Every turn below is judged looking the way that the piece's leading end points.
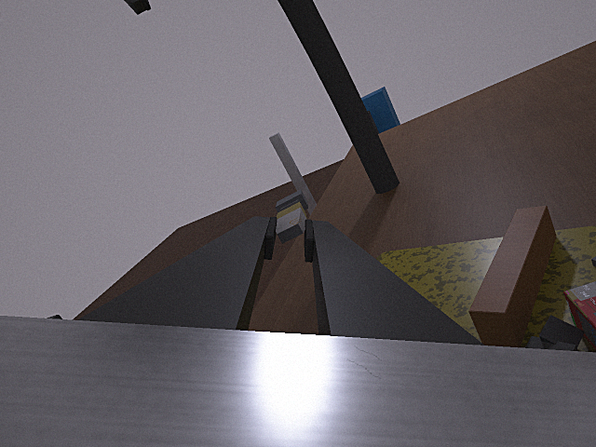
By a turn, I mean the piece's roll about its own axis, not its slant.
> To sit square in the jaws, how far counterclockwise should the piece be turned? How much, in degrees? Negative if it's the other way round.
-31.7
